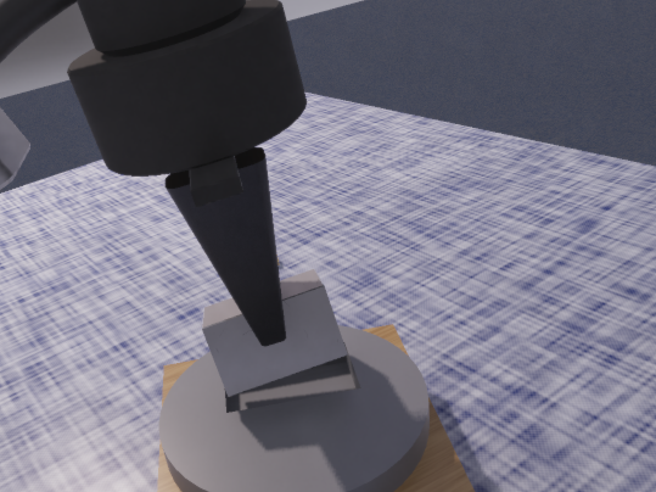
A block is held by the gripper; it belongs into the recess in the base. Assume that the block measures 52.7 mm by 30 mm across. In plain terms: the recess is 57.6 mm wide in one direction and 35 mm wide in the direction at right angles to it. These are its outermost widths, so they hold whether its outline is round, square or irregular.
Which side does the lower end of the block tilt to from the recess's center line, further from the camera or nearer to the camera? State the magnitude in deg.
Nearer, 15°
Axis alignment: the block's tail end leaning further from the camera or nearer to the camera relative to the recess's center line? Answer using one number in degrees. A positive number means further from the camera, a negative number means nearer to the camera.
15
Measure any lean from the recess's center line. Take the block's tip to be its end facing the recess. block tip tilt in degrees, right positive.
10
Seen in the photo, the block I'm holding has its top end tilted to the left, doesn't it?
Yes
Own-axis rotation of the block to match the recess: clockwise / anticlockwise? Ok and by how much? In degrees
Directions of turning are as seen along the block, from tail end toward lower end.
Clockwise, 1°
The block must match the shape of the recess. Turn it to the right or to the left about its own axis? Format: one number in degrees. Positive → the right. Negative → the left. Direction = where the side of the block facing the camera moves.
-1
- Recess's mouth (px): (288,375)
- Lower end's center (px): (285,363)
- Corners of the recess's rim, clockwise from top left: (222,363), (344,341), (360,388), (226,412)
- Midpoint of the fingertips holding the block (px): (269,320)
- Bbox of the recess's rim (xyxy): [222, 341, 360, 412]
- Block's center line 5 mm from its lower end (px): (281,353)
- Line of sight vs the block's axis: 69°
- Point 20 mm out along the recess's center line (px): (282,338)
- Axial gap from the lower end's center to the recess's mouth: 8.1 mm
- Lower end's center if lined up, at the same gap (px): (286,360)
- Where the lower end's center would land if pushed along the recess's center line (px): (287,378)
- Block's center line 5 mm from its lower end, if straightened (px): (283,354)
